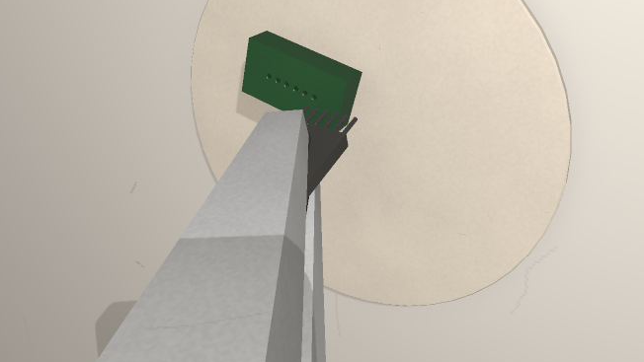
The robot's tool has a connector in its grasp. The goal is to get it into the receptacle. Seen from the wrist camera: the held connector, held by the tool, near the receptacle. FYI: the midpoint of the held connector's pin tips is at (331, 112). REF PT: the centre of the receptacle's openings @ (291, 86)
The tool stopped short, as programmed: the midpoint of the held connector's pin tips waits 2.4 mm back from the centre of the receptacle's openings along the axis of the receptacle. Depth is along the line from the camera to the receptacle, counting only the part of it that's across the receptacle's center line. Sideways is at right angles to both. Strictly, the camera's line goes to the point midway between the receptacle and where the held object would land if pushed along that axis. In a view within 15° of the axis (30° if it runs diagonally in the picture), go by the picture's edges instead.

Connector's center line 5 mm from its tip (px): (319, 126)
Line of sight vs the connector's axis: 50 deg
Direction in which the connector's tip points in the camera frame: [0.53, -0.68, 0.51]
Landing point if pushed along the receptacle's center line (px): (335, 109)
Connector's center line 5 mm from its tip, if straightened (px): (320, 120)

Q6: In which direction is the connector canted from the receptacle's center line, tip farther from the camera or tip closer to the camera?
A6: Closer

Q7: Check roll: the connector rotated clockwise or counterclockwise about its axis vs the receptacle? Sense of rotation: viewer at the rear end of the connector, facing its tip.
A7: Counterclockwise

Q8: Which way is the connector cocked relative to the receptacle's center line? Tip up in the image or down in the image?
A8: Up

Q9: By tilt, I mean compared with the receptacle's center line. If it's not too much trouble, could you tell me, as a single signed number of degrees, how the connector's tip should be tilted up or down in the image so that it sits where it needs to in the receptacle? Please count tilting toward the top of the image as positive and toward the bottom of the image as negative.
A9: -12°

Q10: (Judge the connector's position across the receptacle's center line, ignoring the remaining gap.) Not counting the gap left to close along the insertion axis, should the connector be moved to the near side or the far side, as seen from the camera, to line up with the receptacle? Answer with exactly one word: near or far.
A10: far

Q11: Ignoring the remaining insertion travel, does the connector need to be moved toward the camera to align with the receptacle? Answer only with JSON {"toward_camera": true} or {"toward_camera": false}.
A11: {"toward_camera": false}
